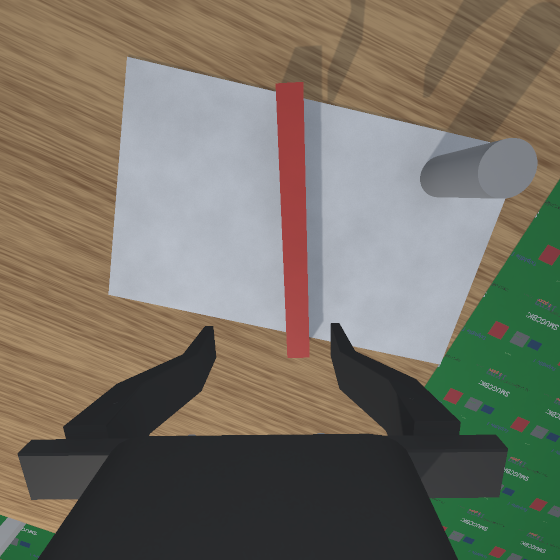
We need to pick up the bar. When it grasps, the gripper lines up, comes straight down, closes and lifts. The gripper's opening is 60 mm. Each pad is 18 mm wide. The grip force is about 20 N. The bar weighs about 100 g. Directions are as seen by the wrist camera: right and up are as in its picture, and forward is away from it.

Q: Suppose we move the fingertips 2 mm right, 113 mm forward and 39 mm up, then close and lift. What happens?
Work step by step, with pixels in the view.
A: Open fingertips: [243, 272] and [312, 270]
Their height above the table: 13 mm
Way in: clear.
The fingers overlap it by 12 mm from their tips.
Width at the pads: 20 mm
Once gripped, the pads press on it head-on.
Weight: about 100 g
Center of mass: [294, 233], 32 mm horizontally from the middle of where it's gripped
The pads can hold that.
Answer: It's held firmly, and lifts cleanly.

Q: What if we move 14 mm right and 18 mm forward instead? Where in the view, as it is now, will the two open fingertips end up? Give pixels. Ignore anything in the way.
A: [244, 336] and [349, 333]

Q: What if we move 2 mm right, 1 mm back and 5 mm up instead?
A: [217, 332] and [334, 329]

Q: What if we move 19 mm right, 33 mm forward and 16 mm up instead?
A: [256, 306] and [352, 303]

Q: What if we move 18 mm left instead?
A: [181, 342] and [296, 339]

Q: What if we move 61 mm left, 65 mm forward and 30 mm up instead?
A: [148, 283] and [230, 281]

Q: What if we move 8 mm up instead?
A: [214, 326] and [330, 324]

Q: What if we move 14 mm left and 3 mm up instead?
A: [187, 336] and [302, 334]

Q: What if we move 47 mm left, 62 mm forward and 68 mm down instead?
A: [166, 419] and [250, 418]
